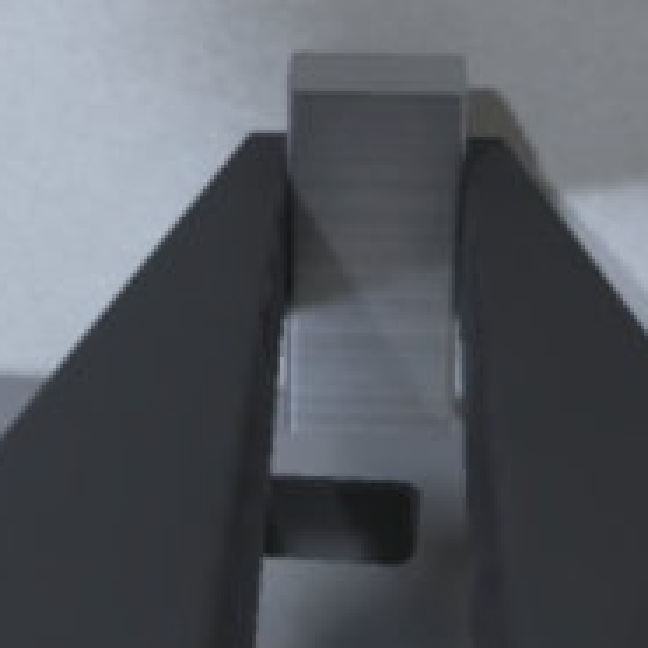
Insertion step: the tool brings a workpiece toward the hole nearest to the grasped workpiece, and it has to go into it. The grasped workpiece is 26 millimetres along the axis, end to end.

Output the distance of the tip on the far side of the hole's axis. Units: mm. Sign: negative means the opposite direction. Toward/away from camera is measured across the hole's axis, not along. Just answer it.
-1.6
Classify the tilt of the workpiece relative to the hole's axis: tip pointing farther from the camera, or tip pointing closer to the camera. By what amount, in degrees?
14° closer
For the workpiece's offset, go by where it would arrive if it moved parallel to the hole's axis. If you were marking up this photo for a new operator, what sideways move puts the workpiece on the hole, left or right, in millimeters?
Left, 3.4 mm
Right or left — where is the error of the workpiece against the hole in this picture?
Right
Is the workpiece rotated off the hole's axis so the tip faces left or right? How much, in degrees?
4° left
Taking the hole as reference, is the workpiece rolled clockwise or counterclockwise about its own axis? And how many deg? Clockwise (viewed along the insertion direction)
5° counterclockwise
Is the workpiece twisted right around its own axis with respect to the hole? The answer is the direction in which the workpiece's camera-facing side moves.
yes
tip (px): (369, 410)
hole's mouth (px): (329, 518)
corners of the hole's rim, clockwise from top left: (249, 472), (422, 482), (413, 566), (233, 555)
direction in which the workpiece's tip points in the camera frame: [-0.01, 0.91, 0.42]
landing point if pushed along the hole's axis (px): (374, 531)
